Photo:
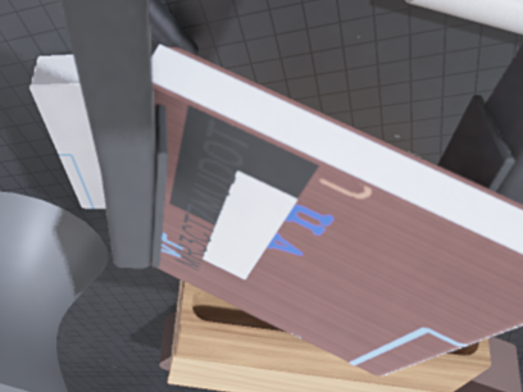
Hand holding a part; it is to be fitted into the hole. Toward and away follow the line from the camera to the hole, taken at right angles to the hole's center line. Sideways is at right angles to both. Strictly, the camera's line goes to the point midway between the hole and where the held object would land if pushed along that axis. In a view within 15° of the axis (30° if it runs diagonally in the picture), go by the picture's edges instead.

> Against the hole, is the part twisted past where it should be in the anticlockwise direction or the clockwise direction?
clockwise
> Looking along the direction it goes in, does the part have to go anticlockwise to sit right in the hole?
Yes
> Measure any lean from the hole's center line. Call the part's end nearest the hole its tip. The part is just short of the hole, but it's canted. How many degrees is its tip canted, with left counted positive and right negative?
+6°
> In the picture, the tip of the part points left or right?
left
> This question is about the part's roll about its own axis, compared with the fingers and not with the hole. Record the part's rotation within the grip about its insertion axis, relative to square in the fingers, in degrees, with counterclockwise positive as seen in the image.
-27°
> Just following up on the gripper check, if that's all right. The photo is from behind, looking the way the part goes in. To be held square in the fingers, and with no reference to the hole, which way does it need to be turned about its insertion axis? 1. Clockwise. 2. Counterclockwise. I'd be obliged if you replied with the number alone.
2
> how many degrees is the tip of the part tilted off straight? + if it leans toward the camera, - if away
-9°
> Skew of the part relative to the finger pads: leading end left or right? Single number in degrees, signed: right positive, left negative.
-1
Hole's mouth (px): (334, 320)
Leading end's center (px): (260, 303)
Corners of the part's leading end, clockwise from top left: (144, 230), (394, 352), (383, 379), (131, 255)
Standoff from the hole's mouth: 4.4 mm
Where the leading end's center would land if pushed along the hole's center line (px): (258, 309)
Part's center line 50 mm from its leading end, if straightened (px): (303, 209)
